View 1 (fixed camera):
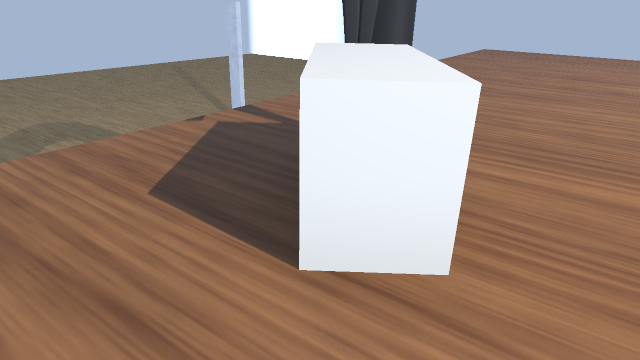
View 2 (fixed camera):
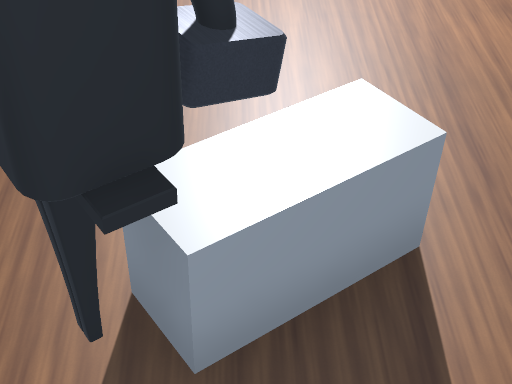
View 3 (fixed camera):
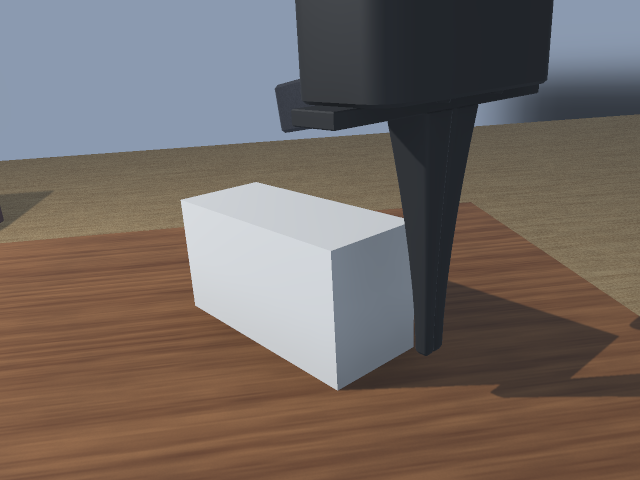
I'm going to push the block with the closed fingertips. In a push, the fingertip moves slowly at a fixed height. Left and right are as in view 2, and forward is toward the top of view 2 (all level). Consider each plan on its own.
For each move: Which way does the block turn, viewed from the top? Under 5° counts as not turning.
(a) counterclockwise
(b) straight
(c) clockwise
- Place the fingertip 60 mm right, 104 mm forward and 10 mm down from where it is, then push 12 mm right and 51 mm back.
a
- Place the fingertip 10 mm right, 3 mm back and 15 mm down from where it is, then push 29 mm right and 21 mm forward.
b
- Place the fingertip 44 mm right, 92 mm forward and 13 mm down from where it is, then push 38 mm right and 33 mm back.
b
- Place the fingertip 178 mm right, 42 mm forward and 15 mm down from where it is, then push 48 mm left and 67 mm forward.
a
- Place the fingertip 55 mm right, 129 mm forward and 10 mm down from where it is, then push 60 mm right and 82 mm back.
c
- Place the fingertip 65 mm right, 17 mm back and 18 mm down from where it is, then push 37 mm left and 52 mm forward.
c
